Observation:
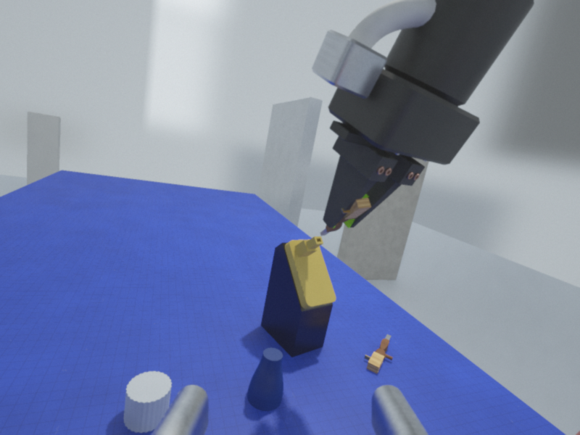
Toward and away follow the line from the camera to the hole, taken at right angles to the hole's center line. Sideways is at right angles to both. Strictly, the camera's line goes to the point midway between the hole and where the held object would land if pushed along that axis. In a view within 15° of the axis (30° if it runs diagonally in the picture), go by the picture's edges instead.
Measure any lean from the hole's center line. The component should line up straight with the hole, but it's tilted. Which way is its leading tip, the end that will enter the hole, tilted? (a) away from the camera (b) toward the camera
a
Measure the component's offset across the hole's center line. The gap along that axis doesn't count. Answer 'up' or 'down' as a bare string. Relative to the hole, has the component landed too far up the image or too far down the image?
up
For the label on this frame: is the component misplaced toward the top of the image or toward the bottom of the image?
Top
